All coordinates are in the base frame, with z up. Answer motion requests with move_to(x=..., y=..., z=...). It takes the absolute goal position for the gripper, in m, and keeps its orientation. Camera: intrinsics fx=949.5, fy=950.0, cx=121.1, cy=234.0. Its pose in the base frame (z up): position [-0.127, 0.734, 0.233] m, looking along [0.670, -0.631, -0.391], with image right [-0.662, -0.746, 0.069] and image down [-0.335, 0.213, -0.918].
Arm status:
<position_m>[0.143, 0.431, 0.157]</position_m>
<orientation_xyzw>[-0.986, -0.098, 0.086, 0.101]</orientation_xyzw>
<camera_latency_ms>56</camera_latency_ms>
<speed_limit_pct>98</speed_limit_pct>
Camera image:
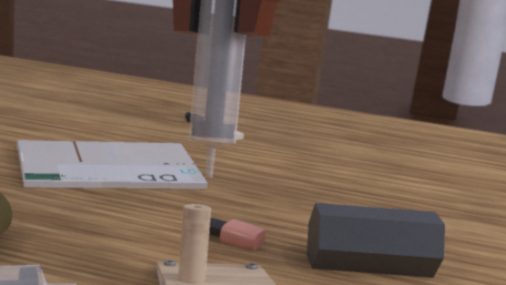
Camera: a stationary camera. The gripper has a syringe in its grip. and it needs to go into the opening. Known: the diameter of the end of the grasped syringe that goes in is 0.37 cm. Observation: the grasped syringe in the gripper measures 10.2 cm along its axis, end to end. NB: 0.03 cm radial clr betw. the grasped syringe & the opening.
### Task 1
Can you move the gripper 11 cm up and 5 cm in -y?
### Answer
move_to(x=0.143, y=0.381, z=0.267)
